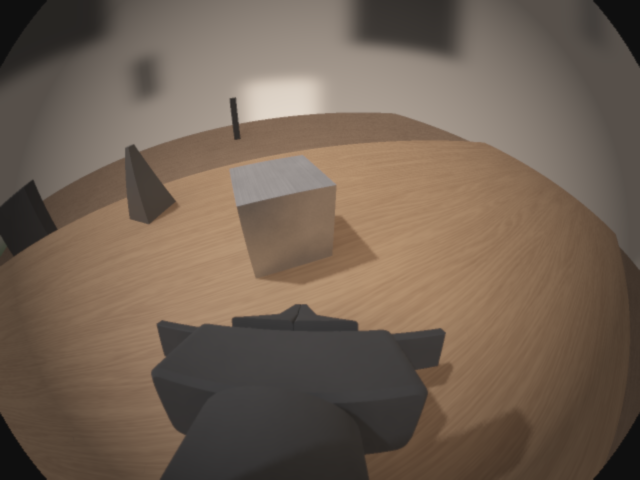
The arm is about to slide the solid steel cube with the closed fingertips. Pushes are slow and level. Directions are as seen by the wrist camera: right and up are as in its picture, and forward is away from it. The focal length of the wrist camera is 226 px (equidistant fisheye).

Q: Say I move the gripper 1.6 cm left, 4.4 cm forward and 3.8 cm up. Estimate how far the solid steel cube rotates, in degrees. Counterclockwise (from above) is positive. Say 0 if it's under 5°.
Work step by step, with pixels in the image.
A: The push goes from (301, 314) to (285, 248).
In the image, it goes mostly up.
The center of mass is at (279, 211). Projected to the push's height, it's at (282, 231).
The push's line passes through the center of mass.
Pushing up, through the center of mass, slides it with almost no turn.
Answer: 0
